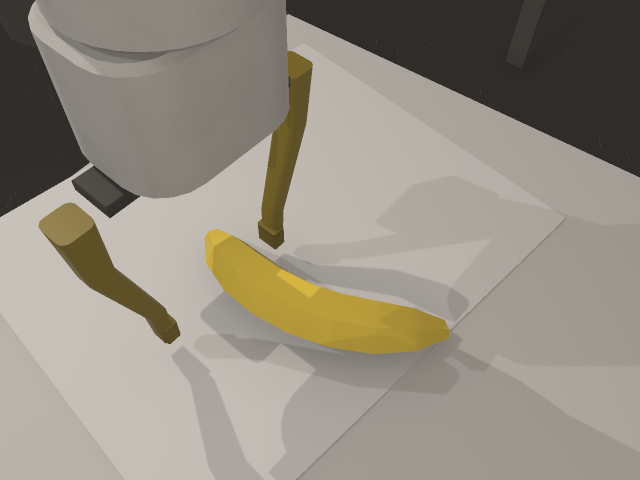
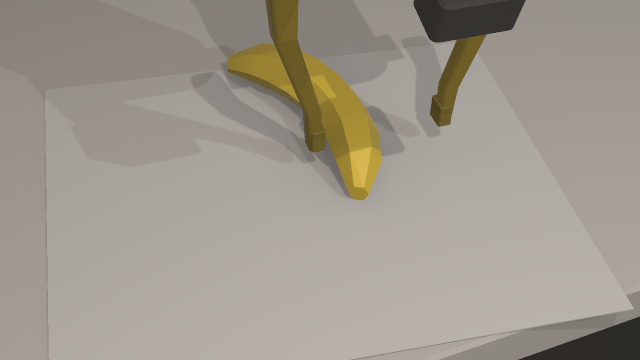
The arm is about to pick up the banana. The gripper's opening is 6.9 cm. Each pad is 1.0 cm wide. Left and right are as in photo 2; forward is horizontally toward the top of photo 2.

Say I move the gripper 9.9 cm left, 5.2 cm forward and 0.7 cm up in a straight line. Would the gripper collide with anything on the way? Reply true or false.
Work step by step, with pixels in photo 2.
Path of the gripper's tip: [378, 131] to [213, 65]
Height above the table: 1.6 cm to 2.3 cm
After 5.5 cm, a finger hits the banana at [353, 92].
Answer: true
